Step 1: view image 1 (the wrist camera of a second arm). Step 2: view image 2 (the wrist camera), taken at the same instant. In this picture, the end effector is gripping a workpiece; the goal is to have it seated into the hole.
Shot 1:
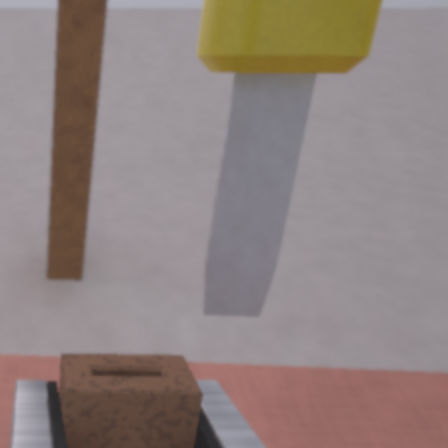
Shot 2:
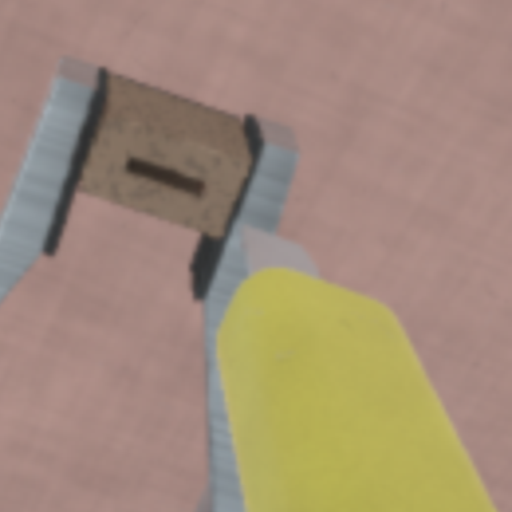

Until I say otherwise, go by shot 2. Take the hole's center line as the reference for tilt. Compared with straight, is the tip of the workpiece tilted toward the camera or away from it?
The tip is tilted 1.9° away from the camera.
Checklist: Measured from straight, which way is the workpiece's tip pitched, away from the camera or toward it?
The tip is pitched 1.9° away from the camera.
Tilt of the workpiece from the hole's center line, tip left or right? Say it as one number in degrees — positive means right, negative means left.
-1.3
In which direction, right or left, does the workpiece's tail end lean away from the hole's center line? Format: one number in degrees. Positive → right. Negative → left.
1.3
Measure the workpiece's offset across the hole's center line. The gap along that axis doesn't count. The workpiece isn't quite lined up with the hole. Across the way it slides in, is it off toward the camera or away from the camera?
away
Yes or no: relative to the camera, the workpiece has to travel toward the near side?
Yes
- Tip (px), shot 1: [231, 315]
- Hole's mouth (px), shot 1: [128, 371]
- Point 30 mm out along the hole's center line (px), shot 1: [149, 187]
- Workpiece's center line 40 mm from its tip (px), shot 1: [284, 25]
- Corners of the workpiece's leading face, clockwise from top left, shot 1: [203, 313], [258, 315], [259, 316], [204, 315]
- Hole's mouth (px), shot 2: [165, 177]
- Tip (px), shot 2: [271, 236]
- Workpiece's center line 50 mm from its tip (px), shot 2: [326, 392]
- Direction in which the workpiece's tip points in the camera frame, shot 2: [-0.01, -0.39, 0.92]
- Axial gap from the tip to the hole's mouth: 10.2 mm
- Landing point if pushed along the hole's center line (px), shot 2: [265, 211]
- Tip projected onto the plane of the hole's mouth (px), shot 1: [219, 371]
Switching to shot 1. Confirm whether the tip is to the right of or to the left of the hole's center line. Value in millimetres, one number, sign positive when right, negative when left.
14.1
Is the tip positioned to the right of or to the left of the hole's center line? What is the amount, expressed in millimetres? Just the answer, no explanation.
Right, 14.1 mm
